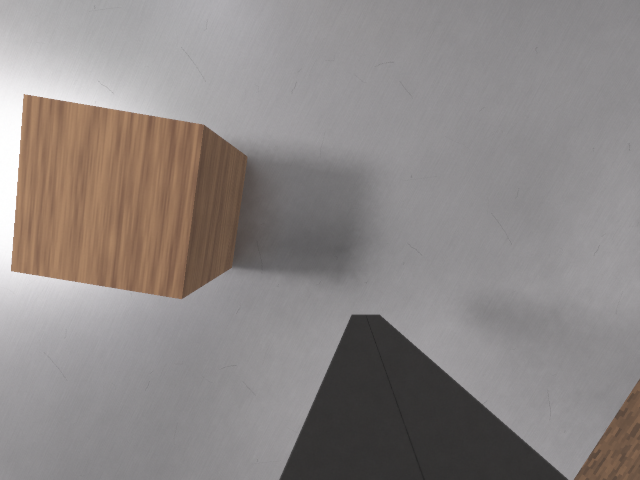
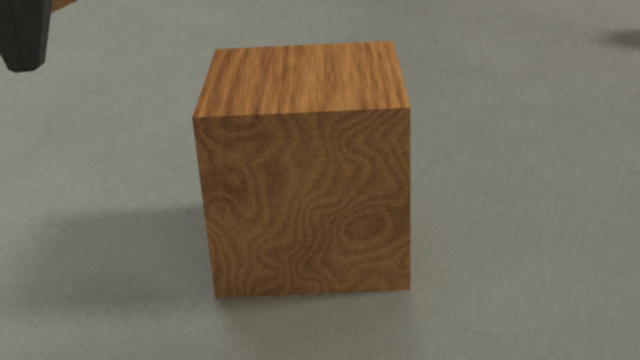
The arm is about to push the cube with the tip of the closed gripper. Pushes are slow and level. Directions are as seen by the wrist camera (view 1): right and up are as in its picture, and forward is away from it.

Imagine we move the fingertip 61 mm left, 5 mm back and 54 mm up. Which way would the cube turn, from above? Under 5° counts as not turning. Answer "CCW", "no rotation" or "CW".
CCW

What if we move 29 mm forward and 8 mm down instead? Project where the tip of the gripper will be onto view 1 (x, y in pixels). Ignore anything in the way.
[354, 328]

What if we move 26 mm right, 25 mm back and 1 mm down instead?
[477, 360]

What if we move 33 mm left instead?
[267, 328]

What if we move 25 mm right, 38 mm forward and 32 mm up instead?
[405, 234]

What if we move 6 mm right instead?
[380, 327]

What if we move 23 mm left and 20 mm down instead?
[296, 387]
